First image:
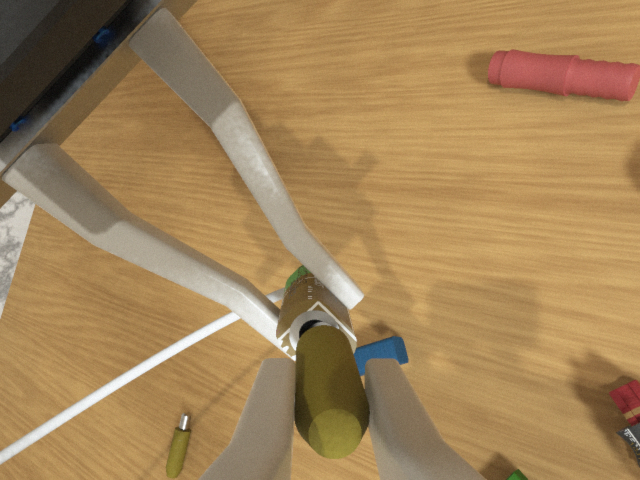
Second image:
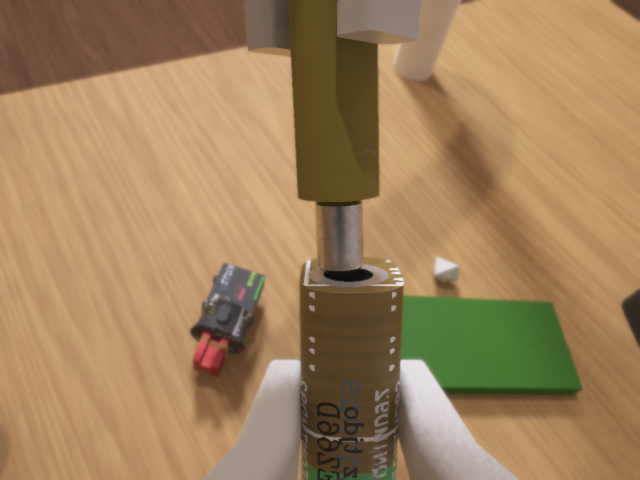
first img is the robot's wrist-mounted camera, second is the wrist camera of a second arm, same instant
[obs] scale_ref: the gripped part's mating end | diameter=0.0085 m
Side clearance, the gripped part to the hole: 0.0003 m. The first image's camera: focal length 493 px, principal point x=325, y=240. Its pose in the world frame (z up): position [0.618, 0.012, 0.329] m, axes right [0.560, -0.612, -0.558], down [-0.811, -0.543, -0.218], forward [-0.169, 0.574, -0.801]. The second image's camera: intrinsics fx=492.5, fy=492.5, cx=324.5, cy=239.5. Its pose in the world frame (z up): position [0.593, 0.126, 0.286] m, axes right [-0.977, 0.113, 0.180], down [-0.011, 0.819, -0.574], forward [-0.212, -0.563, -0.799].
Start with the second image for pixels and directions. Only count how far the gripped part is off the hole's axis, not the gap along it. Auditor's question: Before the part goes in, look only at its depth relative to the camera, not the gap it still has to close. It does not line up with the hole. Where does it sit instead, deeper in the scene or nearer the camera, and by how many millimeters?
Deeper in the scene, 1 mm
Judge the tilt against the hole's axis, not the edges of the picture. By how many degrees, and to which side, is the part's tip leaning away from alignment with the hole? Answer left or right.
2 degrees, right
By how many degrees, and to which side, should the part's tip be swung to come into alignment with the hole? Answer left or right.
2 degrees, left
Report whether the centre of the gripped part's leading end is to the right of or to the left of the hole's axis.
left
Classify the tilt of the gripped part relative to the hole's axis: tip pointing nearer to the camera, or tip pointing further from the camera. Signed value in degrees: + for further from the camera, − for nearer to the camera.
0
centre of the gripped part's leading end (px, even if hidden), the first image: x=321, y=335
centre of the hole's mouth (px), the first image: x=314, y=334
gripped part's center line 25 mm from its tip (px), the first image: x=325, y=368
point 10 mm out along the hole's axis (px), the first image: x=314, y=347
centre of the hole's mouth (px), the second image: x=348, y=274
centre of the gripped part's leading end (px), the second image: x=340, y=270
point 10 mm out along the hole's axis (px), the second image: x=348, y=220
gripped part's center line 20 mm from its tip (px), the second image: x=337, y=161
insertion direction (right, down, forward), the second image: [0.00, 0.97, 0.23]
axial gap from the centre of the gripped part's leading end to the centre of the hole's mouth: 0 mm
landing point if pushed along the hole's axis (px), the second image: x=340, y=272
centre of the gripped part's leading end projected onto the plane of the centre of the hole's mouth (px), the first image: x=321, y=334
